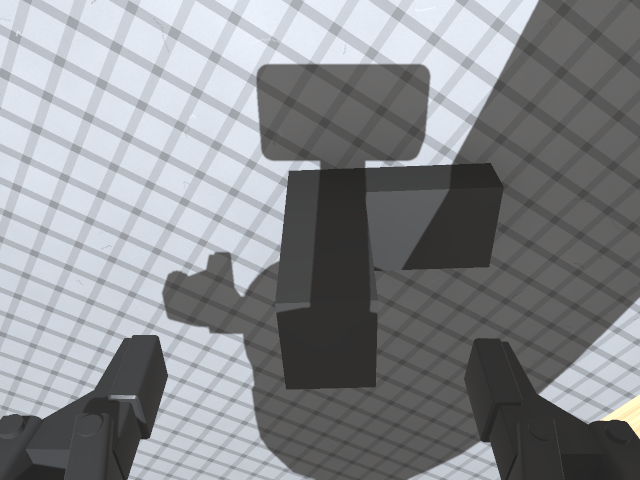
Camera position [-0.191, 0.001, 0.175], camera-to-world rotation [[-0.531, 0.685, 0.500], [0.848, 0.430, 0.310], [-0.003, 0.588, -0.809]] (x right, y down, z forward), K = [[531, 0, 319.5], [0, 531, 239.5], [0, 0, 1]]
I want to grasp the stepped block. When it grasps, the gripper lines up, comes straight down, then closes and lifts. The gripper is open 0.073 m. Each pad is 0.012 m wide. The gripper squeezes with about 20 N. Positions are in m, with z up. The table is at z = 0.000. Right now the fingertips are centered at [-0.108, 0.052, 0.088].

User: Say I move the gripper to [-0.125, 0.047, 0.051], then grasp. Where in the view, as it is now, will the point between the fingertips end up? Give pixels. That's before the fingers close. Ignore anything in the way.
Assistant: [335, 212]

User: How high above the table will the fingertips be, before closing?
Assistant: 0.051 m

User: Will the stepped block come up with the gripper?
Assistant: No.
